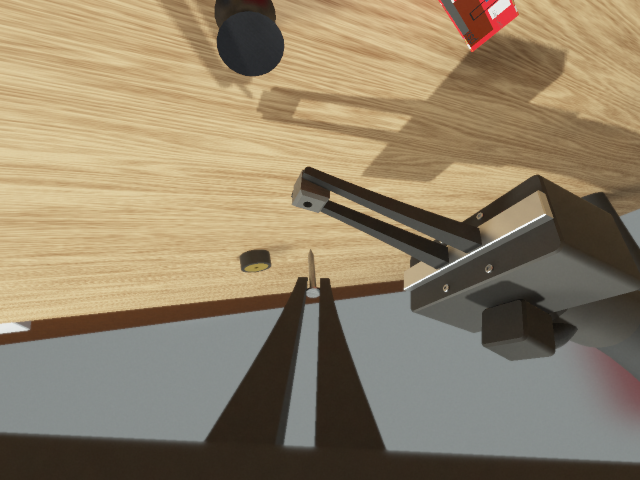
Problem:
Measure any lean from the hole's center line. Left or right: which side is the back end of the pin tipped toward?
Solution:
Right

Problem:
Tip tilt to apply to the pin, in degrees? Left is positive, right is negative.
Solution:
-5°

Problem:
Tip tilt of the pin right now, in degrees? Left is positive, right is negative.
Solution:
+5°

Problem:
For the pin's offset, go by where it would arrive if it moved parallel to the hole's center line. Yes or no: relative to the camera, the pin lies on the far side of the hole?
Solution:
Yes

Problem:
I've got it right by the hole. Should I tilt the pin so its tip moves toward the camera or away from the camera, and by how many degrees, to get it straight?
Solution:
Tip toward the camera, 16°

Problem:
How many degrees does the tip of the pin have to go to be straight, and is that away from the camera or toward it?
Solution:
16°, toward the camera

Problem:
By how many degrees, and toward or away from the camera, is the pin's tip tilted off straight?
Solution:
16 degrees, away from the camera.

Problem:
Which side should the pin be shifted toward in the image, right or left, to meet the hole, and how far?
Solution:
Left, 3.1 mm

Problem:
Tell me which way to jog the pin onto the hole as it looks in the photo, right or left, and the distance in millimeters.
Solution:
Left, 3.1 millimeters

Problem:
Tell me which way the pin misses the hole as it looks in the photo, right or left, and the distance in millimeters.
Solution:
Right, 3.1 millimeters
